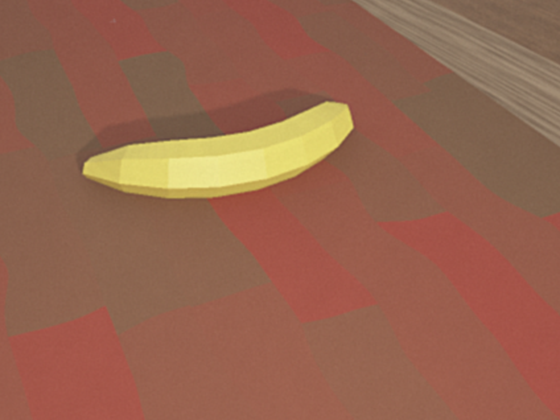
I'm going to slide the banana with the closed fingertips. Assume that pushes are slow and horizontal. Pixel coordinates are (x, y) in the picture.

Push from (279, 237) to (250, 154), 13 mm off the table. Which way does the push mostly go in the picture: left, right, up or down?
up

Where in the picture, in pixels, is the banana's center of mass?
(246, 153)

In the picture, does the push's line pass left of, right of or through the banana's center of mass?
Through it

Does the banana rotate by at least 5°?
No.
